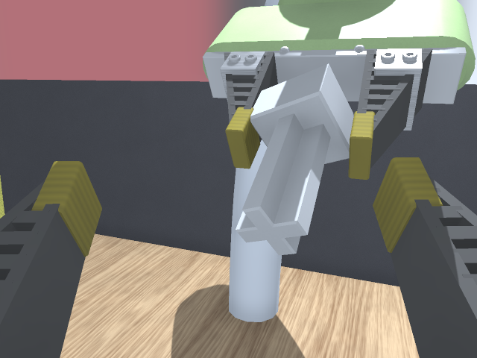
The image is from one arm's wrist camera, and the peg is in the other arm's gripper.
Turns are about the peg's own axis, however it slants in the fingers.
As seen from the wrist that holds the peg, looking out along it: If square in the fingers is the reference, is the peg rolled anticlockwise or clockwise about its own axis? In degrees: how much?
clockwise, 24°
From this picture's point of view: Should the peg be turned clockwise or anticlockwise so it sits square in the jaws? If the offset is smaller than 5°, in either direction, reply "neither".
clockwise
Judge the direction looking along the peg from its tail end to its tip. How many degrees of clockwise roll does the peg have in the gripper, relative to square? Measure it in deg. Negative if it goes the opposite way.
24
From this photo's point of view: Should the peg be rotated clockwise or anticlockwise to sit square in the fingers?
clockwise
